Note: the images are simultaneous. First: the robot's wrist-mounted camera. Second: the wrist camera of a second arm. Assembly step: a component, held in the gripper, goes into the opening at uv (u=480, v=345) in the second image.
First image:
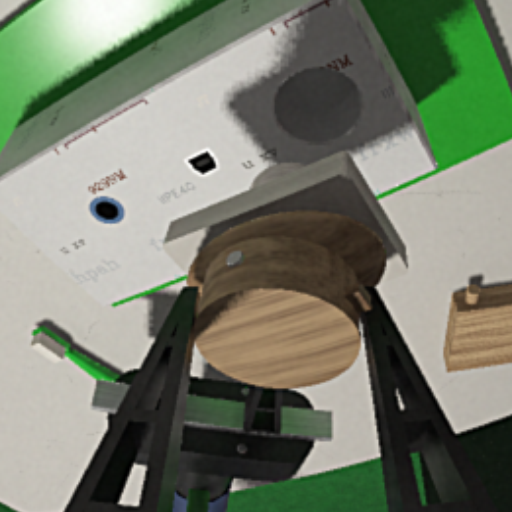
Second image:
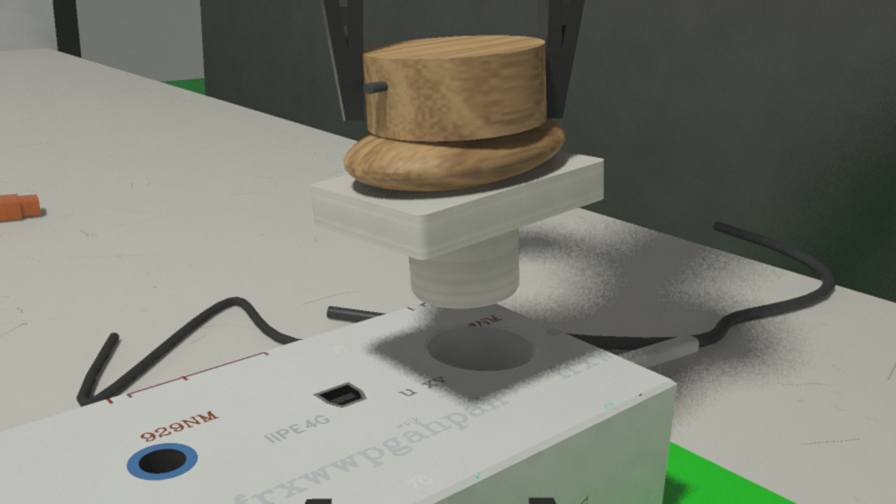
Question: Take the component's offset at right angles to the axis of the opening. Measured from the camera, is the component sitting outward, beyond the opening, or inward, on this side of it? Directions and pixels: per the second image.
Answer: Inward
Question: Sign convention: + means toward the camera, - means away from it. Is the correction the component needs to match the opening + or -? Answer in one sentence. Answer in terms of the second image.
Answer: The correction is -.
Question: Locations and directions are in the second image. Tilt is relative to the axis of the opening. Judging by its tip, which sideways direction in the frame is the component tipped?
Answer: Right
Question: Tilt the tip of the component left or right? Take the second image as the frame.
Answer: Left
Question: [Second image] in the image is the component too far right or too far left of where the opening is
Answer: too far left
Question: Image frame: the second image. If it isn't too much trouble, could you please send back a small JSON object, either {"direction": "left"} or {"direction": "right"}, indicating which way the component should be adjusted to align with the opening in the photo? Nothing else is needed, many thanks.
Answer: {"direction": "right"}
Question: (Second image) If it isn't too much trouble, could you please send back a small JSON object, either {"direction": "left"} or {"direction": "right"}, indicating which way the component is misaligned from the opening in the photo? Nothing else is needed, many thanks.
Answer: {"direction": "left"}
